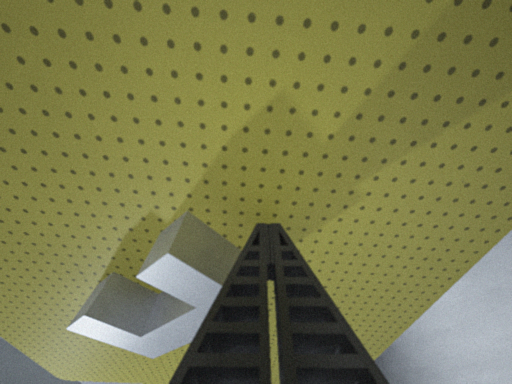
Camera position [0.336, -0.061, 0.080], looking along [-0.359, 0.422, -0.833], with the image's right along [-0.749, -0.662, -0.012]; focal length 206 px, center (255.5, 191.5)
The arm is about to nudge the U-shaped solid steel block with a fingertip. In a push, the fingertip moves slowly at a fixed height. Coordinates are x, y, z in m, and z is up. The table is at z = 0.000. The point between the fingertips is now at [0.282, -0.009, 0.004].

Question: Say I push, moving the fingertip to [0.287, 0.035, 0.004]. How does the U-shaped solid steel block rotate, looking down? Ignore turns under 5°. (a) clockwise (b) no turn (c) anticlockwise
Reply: b

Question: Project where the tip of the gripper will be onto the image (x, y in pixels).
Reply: [210, 267]
